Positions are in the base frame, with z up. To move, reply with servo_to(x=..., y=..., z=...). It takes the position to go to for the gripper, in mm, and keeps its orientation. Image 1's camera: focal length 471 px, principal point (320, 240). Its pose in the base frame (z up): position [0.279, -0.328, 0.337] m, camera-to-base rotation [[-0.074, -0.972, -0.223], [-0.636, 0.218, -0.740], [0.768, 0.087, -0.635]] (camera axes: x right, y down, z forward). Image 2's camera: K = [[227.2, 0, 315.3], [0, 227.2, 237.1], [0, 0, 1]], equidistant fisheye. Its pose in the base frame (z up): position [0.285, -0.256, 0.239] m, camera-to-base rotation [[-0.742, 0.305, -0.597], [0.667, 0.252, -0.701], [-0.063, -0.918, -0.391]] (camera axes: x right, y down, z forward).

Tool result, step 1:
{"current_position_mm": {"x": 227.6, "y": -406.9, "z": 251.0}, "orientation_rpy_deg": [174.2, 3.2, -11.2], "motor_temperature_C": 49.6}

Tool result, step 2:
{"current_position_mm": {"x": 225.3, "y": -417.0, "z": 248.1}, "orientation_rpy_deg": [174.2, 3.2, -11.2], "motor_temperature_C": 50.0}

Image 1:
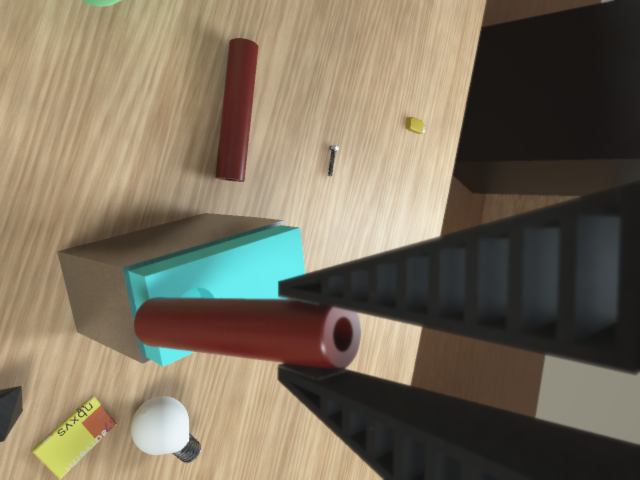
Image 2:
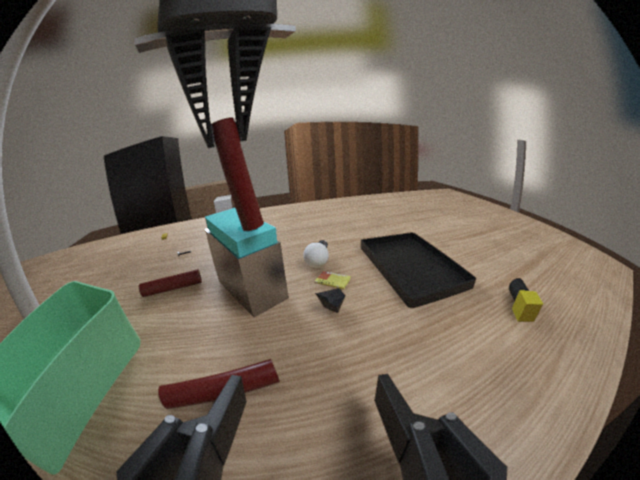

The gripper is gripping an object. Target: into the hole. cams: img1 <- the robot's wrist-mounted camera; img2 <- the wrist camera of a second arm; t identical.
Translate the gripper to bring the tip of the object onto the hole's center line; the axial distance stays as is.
servo_to(x=219.8, y=-438.6, z=249.7)

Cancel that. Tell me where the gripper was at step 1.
{"x": 227.6, "y": -406.9, "z": 251.0}

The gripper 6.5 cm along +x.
servo_to(x=290.3, y=-417.0, z=248.1)

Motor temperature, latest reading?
50.0 C
